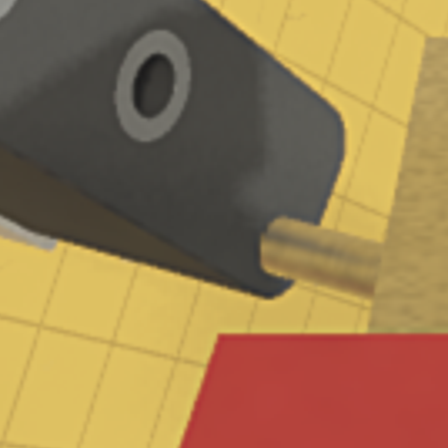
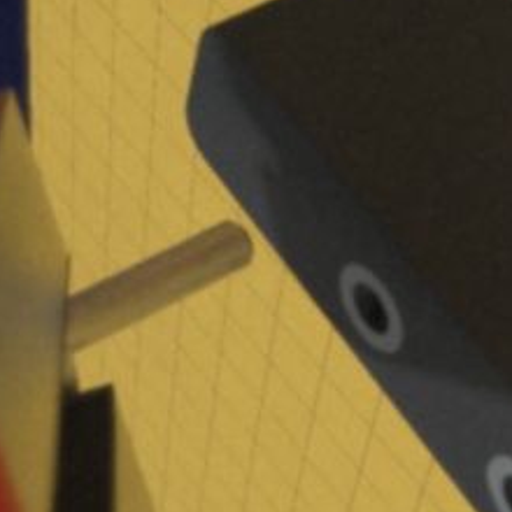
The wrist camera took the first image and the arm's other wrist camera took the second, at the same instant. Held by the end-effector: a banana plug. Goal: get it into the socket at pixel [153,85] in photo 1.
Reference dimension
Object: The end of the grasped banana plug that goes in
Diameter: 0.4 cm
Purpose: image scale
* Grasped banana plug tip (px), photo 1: (270, 243)
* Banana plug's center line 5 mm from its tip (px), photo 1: (329, 259)
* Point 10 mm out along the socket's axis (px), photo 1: (269, 112)
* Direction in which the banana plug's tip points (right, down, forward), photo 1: [-0.88, -0.19, 0.43]
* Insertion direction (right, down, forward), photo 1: [-0.88, -0.19, 0.43]
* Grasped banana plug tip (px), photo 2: (243, 239)
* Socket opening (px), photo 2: (370, 308)
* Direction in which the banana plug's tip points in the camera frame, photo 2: [0.85, -0.41, 0.34]
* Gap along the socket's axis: 9 mm
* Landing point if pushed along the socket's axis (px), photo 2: (337, 193)
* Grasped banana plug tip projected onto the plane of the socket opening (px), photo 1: (168, 215)
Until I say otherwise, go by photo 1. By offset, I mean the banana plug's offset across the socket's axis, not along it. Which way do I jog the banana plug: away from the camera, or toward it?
toward
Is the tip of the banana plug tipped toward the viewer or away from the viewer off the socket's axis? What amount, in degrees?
0°
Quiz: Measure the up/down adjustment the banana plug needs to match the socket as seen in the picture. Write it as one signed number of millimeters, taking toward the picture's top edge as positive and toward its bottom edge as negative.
+9 mm
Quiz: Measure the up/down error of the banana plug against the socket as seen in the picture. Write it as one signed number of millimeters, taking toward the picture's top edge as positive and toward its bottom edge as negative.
-9 mm
